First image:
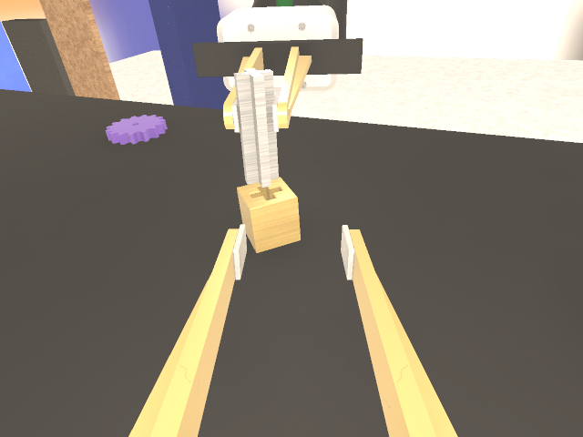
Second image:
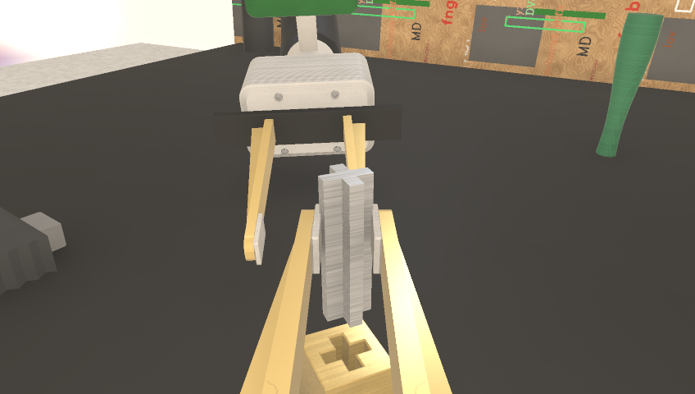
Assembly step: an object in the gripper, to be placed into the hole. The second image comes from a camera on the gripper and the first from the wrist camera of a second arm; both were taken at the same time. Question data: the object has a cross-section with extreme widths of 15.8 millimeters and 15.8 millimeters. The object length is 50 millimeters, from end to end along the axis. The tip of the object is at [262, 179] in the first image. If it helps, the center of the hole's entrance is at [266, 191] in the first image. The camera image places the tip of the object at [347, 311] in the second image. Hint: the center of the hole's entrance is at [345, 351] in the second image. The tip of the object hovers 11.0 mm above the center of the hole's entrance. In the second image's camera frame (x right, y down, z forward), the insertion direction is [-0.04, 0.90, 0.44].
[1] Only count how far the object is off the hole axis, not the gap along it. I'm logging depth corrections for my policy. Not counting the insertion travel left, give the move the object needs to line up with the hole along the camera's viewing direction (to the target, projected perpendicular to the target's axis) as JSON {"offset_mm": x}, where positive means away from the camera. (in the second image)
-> {"offset_mm": -7.0}

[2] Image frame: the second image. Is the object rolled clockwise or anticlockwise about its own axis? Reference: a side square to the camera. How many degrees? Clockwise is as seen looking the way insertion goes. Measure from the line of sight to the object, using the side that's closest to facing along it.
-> 22° anticlockwise

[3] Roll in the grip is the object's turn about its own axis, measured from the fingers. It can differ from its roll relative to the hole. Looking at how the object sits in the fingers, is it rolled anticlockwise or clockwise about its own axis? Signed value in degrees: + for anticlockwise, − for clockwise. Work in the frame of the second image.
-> 23

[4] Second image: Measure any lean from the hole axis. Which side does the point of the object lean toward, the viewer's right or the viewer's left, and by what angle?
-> The viewer's right, 2°

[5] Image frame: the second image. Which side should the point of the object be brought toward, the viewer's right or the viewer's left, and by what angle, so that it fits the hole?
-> The viewer's left, 2°
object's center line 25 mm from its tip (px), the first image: [258, 130]
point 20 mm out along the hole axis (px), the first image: [261, 156]
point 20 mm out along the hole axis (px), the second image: [347, 303]
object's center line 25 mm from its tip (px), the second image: [346, 248]
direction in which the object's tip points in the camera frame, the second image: [0.01, 0.90, 0.44]
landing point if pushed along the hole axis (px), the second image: [345, 336]
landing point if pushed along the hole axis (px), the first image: [264, 198]

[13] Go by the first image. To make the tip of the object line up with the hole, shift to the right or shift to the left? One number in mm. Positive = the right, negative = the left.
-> 1.2

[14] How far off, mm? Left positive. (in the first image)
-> 1.2 mm
